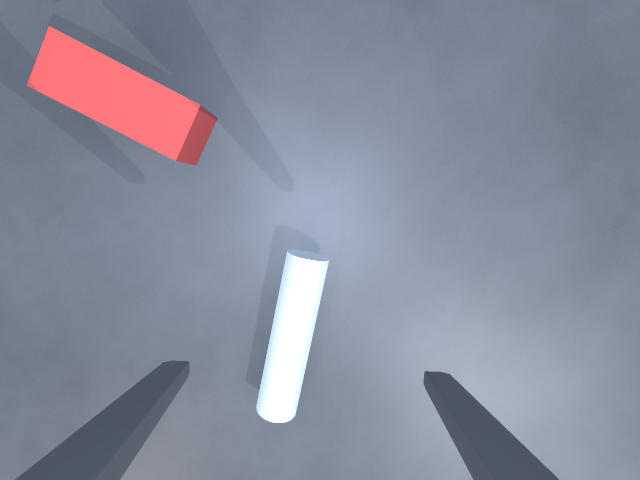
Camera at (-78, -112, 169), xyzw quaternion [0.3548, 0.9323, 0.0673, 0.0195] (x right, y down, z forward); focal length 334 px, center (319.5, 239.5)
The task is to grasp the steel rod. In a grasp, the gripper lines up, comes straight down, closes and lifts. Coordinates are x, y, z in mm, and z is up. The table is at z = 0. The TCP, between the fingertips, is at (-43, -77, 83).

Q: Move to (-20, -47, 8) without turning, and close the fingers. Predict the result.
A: It's held firmly, and lifts cleanly.

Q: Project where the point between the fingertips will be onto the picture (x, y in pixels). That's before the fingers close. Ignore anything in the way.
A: (316, 363)

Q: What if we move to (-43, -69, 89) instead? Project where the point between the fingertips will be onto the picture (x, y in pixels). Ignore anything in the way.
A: (328, 408)

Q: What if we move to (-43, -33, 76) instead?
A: (403, 459)

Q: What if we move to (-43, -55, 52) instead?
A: (348, 368)

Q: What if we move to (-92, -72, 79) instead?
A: (453, 267)

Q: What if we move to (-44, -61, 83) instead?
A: (347, 411)

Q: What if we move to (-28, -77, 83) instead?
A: (265, 408)

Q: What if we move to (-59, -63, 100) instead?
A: (397, 414)
